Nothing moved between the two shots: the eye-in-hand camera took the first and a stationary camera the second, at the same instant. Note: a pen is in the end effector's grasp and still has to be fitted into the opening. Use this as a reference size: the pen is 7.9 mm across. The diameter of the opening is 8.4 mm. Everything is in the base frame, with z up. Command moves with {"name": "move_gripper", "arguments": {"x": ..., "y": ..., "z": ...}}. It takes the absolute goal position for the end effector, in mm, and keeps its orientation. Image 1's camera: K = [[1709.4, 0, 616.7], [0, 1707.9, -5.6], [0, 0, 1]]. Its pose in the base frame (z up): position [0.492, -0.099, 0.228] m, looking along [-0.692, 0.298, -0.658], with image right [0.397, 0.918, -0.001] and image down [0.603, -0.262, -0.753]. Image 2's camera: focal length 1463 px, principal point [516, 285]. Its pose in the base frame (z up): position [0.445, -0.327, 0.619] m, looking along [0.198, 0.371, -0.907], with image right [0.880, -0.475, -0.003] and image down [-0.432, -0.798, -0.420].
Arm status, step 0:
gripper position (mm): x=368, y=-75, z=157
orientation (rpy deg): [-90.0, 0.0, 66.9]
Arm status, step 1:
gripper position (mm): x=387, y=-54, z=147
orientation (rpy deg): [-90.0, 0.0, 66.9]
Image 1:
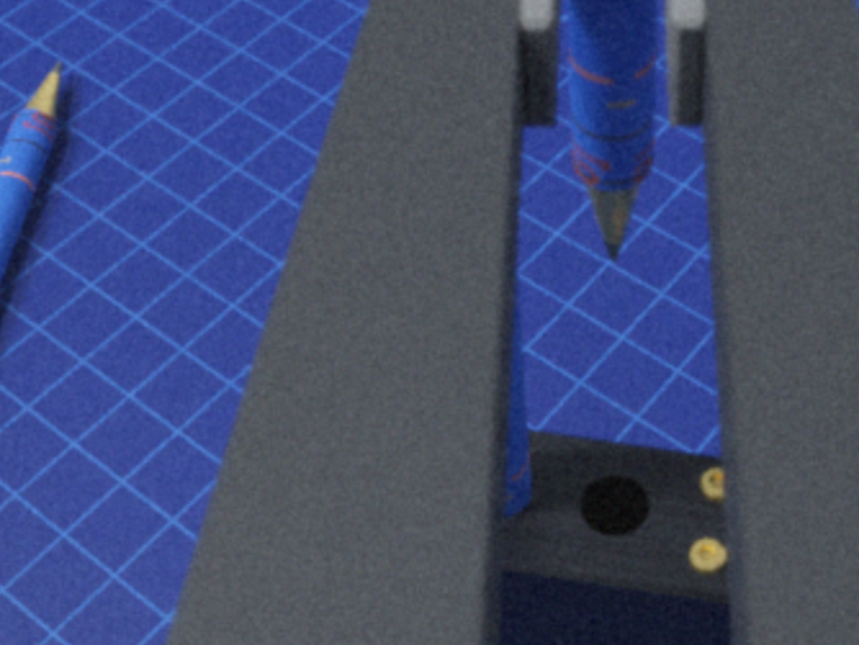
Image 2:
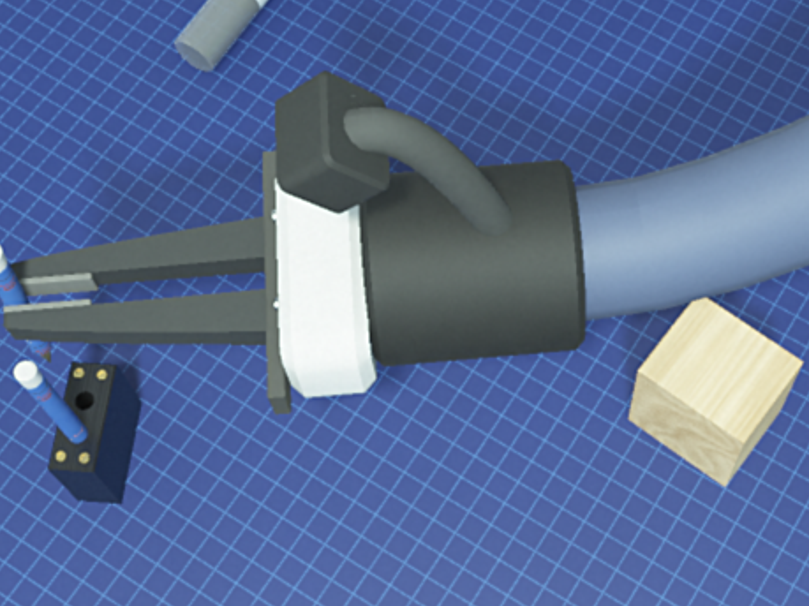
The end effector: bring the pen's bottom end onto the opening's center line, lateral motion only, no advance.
{"name": "move_gripper", "arguments": {"x": 388, "y": -55, "z": 147}}
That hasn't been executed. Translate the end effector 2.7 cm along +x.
{"name": "move_gripper", "arguments": {"x": 414, "y": -54, "z": 147}}
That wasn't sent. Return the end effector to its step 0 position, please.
{"name": "move_gripper", "arguments": {"x": 368, "y": -75, "z": 157}}
